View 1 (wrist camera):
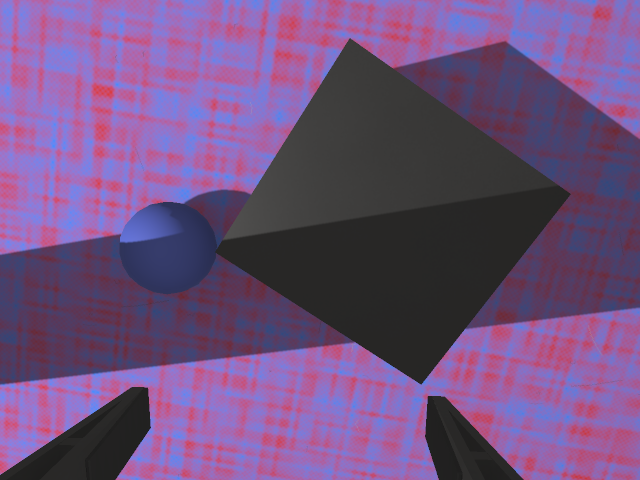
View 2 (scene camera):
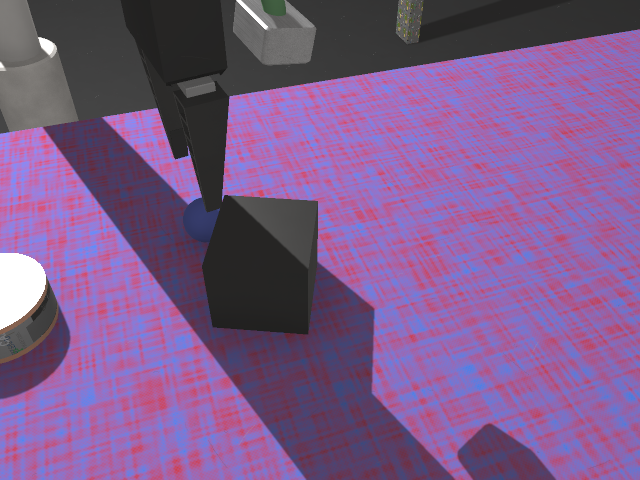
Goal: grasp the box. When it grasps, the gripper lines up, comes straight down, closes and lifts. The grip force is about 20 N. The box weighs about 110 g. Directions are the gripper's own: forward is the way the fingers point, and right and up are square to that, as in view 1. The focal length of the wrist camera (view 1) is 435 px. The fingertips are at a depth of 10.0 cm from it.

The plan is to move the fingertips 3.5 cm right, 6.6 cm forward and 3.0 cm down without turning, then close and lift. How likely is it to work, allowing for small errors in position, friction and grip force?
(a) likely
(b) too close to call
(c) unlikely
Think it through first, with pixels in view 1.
Open fingertips: (311, 385) and (476, 390)
Their height above the table: 4.7 cm
Way in: clear.
Between the pads: nothing. They close 0.9 cm to the side of it.
Answer: c
